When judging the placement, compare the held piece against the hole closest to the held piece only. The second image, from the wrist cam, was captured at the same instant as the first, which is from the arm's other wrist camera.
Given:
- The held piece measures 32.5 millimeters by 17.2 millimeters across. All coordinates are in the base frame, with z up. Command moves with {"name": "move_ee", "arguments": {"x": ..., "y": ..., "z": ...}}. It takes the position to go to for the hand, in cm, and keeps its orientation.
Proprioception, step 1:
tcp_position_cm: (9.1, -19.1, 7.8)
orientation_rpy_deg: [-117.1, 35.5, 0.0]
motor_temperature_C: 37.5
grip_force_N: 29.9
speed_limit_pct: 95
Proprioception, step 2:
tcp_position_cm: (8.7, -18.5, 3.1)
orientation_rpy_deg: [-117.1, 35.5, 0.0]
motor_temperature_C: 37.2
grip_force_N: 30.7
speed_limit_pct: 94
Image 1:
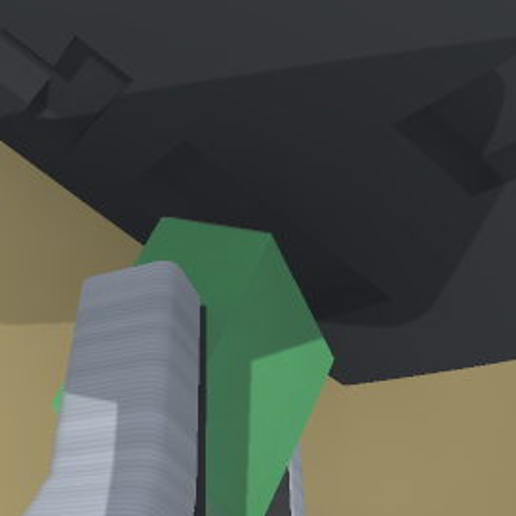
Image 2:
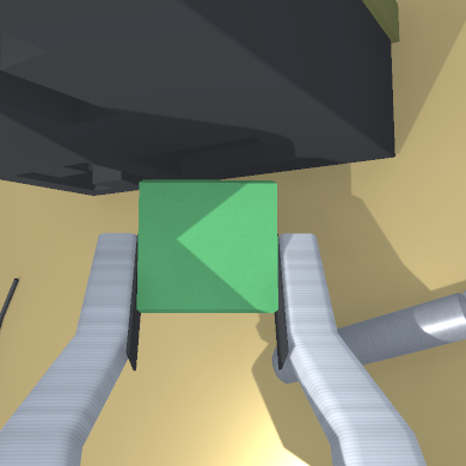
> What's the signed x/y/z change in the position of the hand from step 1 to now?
(-0.4, 0.6, -4.7)
